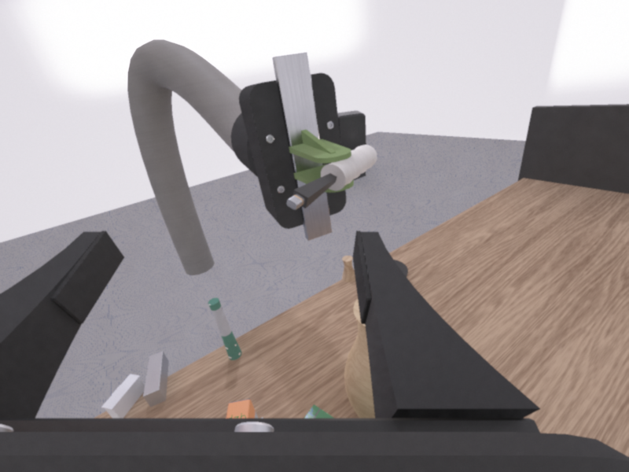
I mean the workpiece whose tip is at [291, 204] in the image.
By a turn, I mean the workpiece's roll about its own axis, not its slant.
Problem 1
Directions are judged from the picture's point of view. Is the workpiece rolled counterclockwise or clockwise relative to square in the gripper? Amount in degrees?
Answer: Clockwise, 24.9°
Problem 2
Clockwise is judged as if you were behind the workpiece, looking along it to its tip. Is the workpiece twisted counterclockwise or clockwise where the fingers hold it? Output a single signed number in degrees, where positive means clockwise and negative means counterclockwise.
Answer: -24.9
